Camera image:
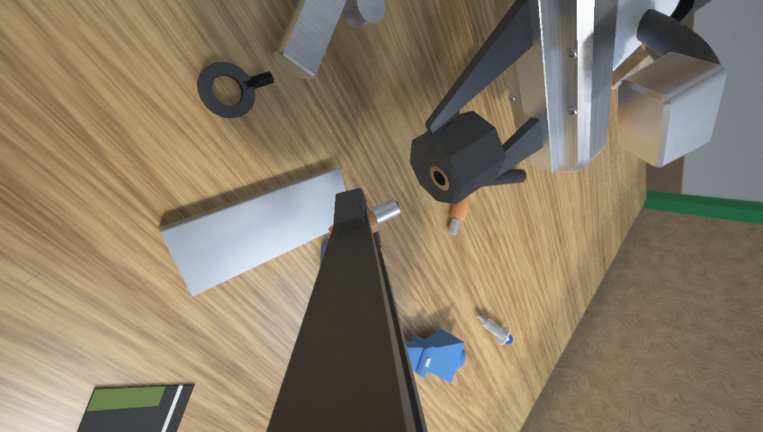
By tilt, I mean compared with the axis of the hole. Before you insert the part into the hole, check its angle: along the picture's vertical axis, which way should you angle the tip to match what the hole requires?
Up
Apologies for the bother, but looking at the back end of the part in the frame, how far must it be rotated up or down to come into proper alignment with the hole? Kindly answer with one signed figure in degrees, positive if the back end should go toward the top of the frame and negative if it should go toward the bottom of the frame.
-7°
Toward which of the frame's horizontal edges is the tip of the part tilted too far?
Toward the bottom edge
